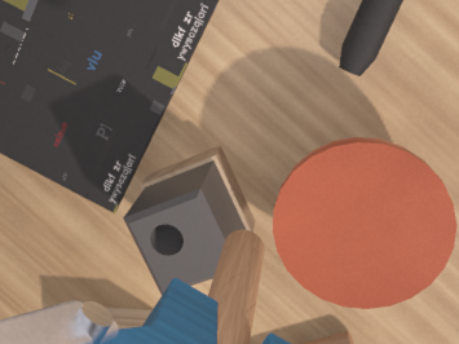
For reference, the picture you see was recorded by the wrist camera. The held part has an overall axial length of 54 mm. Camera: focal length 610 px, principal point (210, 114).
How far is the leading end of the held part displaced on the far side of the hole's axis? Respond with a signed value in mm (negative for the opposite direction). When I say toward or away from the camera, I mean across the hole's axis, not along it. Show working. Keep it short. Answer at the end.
Tip at (244, 248), hole at (166, 240)
Gap along the axis ≈ 31.4 mm
Pushed straight in, it lands at (254, 200)
Its miss has a component of 68.6 px towards the camera
Scale that way ≈ 3.04 px/mm
Offset = 68.6 / 3.04 = 22.6 mm
So: -22.6
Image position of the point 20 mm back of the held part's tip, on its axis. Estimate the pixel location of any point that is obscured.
(233, 292)
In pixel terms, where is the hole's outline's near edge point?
(172, 225)
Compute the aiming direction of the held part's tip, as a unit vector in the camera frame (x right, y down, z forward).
[0.16, -0.26, 0.95]
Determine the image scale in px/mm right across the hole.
3.3
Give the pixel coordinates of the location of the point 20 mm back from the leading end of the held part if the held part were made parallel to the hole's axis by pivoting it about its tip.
(234, 290)
